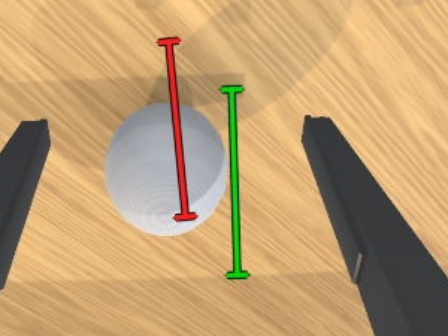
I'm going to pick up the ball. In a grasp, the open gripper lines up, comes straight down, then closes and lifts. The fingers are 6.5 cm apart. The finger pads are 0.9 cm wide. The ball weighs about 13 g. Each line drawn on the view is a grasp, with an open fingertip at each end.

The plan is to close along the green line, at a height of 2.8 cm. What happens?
The fingers miss it, and close on air.
